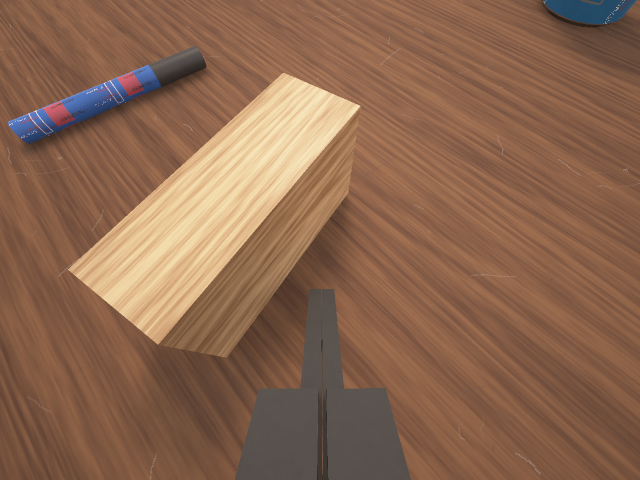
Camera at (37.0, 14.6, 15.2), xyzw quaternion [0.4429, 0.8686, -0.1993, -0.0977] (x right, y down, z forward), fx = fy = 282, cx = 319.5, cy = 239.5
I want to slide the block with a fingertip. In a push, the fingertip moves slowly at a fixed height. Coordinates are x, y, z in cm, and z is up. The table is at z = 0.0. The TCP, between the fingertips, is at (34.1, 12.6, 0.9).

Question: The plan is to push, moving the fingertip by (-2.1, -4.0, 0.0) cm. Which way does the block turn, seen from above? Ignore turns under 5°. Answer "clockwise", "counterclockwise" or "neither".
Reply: counterclockwise

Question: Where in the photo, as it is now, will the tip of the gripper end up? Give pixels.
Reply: (286, 229)
